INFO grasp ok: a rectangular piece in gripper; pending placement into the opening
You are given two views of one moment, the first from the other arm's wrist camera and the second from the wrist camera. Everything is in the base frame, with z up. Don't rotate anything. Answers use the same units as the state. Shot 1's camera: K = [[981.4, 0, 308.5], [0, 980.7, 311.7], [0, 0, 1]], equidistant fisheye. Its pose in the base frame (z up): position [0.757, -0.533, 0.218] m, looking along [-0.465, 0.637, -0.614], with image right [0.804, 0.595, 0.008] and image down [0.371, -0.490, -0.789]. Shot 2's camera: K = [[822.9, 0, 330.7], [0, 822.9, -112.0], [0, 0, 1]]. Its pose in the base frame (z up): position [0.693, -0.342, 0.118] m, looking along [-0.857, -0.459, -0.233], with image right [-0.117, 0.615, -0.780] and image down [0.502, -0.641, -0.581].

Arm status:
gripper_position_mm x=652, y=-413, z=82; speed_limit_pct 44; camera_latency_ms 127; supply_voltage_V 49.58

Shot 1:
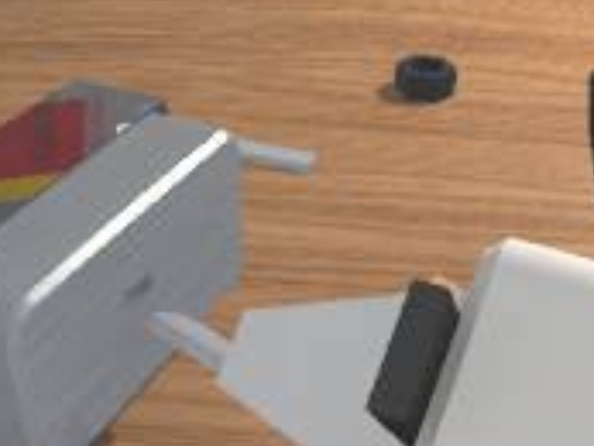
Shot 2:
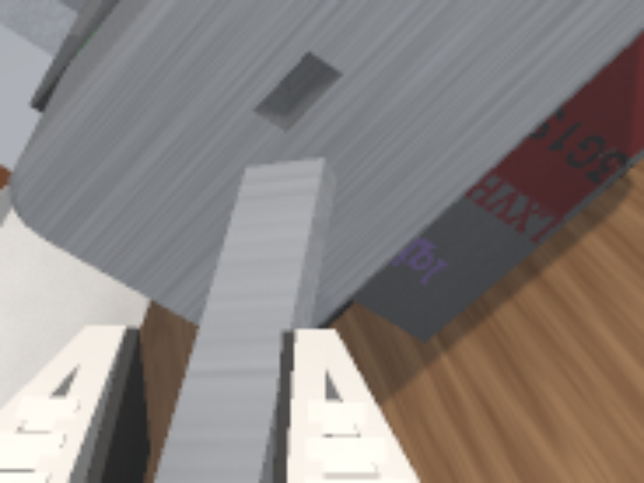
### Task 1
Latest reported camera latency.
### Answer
127 ms

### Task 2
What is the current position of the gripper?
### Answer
x=652, y=-413, z=82

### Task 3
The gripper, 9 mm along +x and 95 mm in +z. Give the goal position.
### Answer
x=661, y=-413, z=177
